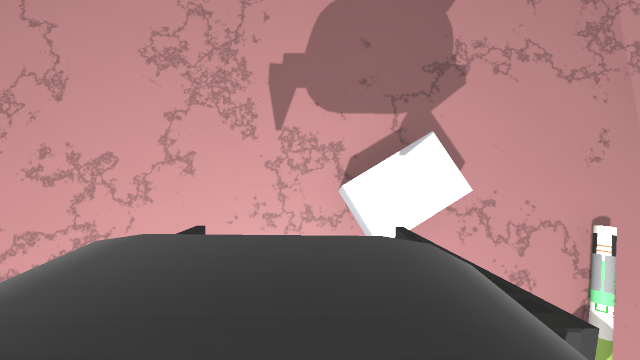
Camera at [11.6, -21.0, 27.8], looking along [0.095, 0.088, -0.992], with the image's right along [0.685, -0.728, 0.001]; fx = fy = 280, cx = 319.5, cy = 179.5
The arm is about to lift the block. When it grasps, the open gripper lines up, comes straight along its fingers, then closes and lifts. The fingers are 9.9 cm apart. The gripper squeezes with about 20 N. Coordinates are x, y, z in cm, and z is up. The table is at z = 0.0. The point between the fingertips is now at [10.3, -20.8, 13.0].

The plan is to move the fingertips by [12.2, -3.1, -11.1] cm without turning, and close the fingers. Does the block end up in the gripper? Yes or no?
No

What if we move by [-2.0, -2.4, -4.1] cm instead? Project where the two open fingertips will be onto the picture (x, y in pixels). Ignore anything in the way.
[233, 275] and [386, 276]

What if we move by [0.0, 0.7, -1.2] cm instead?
[205, 221] and [380, 222]
